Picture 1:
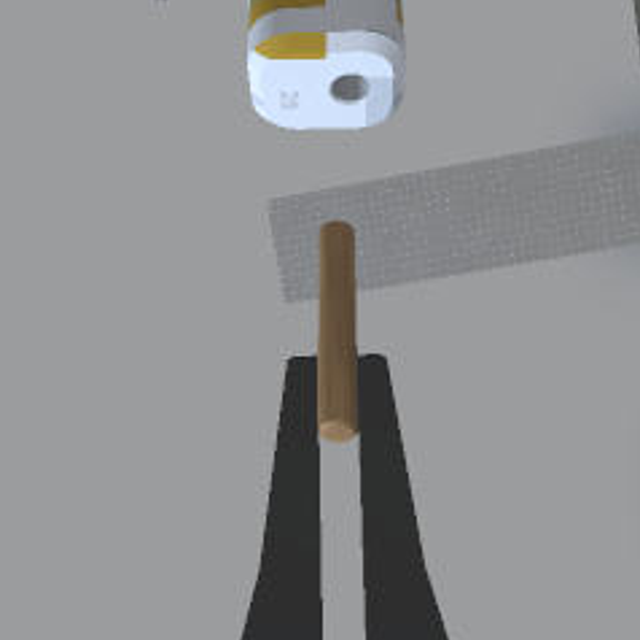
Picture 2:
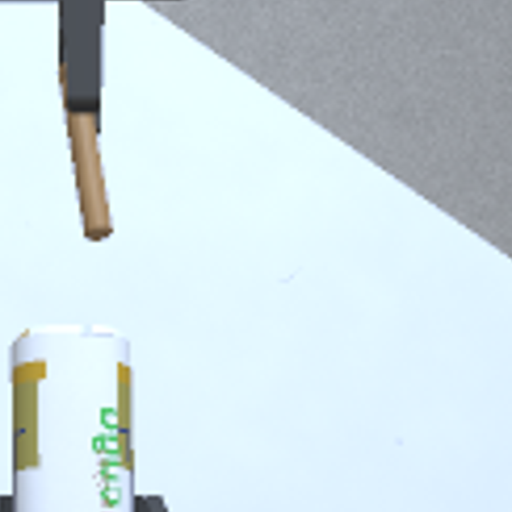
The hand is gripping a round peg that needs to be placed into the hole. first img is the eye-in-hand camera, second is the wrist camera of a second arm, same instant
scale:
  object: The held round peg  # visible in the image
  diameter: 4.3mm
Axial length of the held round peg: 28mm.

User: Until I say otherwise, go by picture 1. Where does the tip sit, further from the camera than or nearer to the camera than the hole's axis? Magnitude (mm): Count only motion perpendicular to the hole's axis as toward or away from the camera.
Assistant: further, 5 mm
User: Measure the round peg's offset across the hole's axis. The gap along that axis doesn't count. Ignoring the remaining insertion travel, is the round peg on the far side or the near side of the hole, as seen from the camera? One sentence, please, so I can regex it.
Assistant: It is on the far side.
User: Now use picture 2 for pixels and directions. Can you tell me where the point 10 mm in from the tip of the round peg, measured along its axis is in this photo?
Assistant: (88, 174)
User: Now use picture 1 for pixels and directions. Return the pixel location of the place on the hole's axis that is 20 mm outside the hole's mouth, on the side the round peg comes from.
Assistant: (356, 228)
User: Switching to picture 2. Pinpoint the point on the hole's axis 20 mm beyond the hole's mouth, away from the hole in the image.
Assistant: (67, 225)
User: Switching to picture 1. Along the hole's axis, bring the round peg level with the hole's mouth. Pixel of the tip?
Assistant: (333, 115)
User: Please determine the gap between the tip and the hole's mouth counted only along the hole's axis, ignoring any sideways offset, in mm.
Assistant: 17 mm
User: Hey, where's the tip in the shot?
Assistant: (336, 230)
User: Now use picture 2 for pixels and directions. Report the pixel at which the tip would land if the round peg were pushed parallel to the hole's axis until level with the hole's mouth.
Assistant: (101, 345)
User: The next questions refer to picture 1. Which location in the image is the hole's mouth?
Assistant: (351, 89)
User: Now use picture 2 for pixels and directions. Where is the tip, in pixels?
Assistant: (98, 235)
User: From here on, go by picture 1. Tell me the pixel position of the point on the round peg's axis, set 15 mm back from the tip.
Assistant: (337, 333)
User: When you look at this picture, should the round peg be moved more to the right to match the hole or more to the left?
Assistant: right
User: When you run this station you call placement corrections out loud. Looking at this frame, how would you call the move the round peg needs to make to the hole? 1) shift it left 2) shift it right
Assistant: 2
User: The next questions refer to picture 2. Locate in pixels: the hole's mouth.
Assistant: (68, 350)
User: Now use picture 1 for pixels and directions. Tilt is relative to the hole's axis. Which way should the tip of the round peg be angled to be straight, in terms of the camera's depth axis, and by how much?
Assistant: Toward the camera, 8°
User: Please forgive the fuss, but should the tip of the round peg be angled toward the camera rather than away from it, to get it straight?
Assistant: Yes
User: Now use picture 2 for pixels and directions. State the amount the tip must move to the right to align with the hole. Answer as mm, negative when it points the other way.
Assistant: -5
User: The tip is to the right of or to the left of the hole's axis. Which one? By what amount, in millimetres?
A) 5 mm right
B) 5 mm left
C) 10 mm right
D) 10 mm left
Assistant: A
